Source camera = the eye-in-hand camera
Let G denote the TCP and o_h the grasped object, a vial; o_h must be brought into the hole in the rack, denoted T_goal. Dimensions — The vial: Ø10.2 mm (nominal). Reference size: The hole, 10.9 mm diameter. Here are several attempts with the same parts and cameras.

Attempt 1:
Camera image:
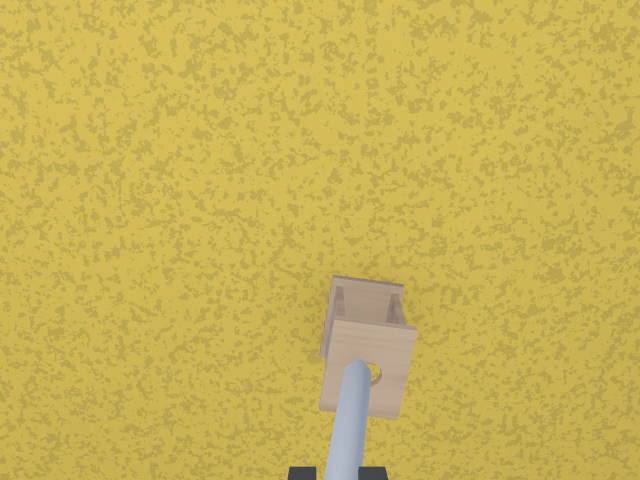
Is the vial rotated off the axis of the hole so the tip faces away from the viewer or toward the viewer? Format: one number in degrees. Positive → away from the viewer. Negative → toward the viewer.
2.6
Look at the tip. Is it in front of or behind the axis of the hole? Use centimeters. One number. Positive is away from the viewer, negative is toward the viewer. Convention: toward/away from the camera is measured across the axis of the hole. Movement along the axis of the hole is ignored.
-0.61
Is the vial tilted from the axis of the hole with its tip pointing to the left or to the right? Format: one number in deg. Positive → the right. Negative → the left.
7.1
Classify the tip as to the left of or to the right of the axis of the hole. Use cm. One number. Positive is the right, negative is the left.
-0.25
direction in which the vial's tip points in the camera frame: [0.13, -0.30, 0.95]

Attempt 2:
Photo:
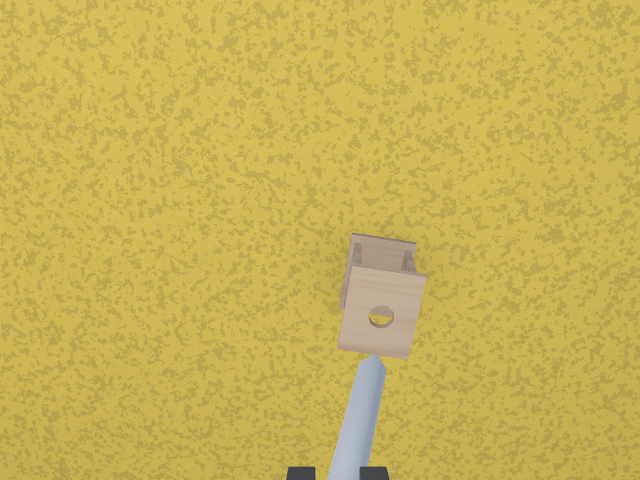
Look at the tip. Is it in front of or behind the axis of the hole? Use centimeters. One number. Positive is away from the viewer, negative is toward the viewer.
-0.05
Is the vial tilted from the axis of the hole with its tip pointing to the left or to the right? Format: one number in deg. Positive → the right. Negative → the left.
9.3
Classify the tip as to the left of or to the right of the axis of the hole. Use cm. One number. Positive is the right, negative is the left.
-0.41
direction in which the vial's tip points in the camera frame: [0.20, -0.33, 0.92]

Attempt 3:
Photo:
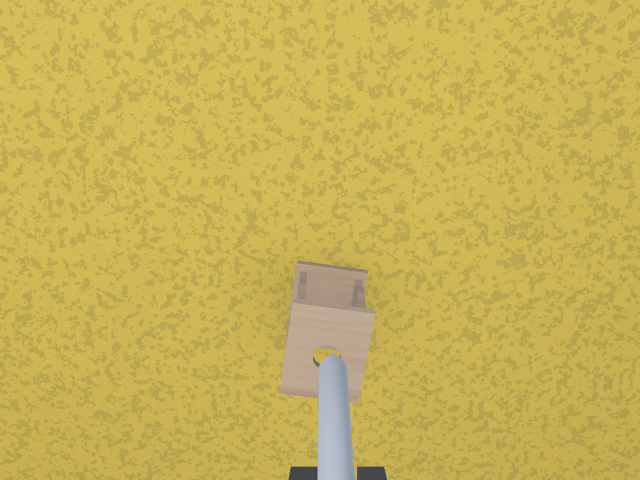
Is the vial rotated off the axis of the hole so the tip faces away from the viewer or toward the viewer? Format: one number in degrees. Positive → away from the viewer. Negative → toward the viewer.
0.0
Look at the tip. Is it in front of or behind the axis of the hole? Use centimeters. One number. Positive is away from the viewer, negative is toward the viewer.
-0.26
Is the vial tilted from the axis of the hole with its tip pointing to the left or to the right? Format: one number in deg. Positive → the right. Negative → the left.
0.0
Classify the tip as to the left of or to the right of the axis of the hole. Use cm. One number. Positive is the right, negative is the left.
0.21
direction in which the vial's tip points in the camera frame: [0.00, -0.33, 0.94]

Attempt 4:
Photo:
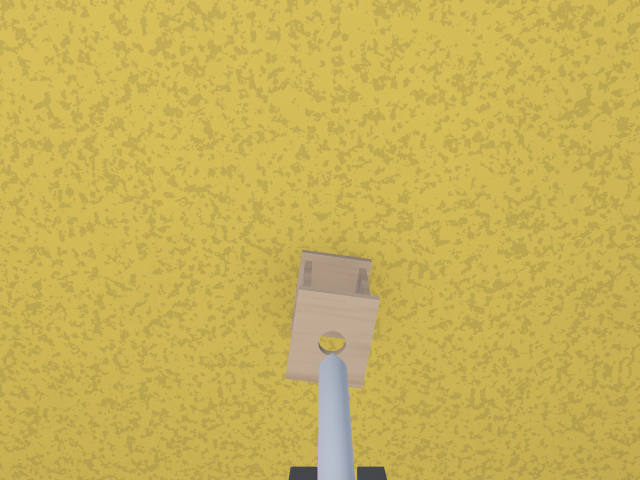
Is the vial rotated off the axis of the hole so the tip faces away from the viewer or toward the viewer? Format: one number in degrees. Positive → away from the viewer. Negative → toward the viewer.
0.0
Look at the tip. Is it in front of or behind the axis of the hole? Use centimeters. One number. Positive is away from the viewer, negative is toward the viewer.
0.00
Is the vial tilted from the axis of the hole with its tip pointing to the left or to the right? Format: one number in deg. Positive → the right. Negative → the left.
0.0
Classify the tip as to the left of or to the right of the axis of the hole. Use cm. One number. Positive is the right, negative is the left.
0.00
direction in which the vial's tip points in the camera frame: [0.00, -0.33, 0.94]

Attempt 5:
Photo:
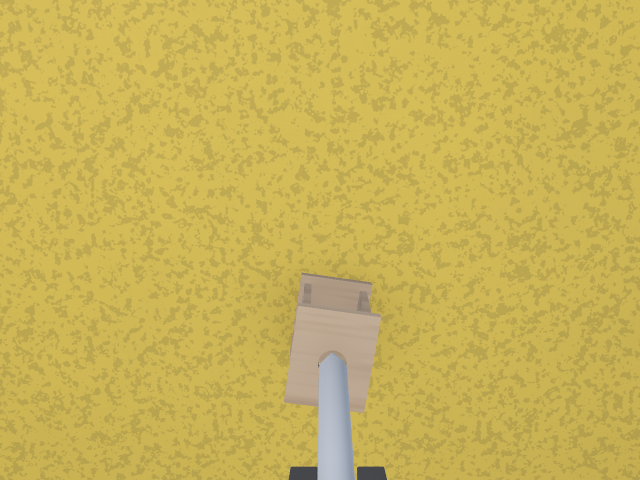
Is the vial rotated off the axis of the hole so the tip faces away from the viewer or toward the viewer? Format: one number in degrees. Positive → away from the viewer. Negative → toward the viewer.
-6.1
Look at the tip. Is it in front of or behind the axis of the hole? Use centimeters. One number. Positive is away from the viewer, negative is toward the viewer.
-0.33
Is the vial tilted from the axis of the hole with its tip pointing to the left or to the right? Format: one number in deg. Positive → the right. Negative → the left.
0.4
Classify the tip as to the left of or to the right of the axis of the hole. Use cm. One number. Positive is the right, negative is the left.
0.02
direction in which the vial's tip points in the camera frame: [0.00, -0.33, 0.94]

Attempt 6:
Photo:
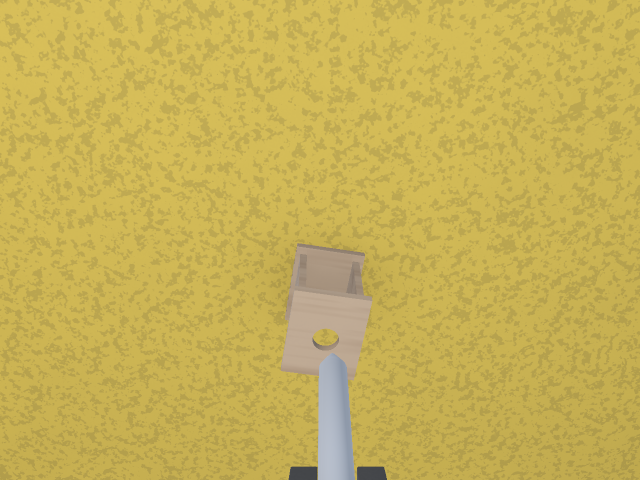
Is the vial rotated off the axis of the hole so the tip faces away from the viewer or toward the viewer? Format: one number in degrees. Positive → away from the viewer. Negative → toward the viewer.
5.8
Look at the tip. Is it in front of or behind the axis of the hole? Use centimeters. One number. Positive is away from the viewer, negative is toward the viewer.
-0.58
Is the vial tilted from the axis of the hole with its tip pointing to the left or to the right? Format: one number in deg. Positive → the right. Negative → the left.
0.4
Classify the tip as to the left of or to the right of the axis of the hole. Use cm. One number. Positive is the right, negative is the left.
0.24
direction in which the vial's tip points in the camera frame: [0.00, -0.33, 0.94]

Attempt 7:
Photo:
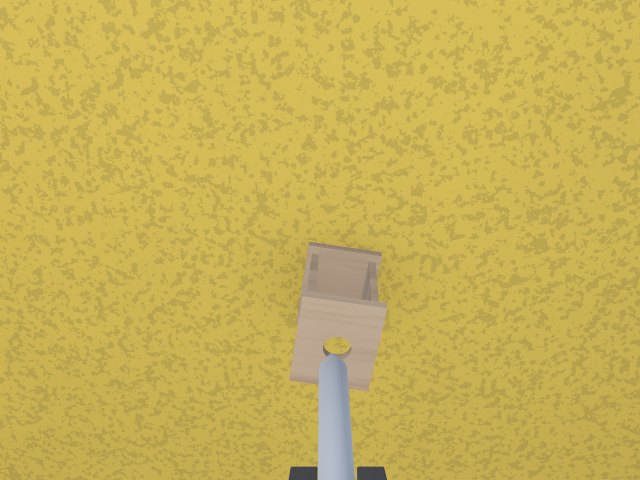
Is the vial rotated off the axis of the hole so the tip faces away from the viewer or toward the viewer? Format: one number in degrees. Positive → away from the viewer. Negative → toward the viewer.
7.7
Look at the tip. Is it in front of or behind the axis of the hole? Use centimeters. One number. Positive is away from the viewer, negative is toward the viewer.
0.21
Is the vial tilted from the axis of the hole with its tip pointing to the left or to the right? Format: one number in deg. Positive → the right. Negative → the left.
-2.0
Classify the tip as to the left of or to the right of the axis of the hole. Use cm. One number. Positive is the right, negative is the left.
-0.17
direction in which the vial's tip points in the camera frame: [0.00, -0.33, 0.94]

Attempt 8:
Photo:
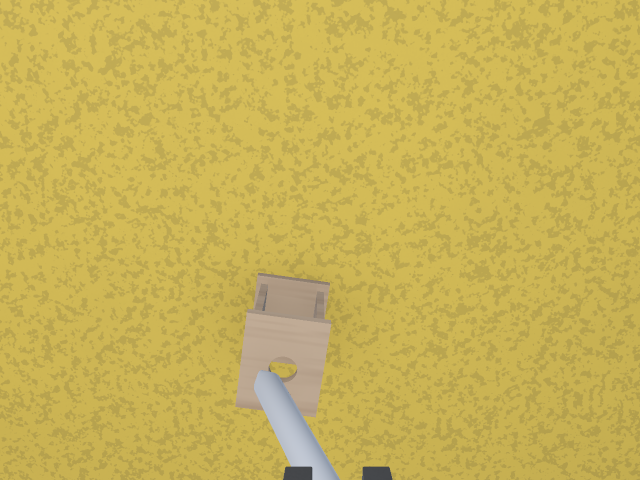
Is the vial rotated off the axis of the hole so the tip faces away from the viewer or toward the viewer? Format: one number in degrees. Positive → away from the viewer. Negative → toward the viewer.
4.3
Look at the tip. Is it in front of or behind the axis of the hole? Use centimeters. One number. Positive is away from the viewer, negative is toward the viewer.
0.15
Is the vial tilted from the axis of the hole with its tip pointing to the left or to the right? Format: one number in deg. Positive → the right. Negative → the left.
-19.3
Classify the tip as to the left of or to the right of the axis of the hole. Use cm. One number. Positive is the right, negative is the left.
-0.77
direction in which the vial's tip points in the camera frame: [-0.34, -0.25, 0.91]
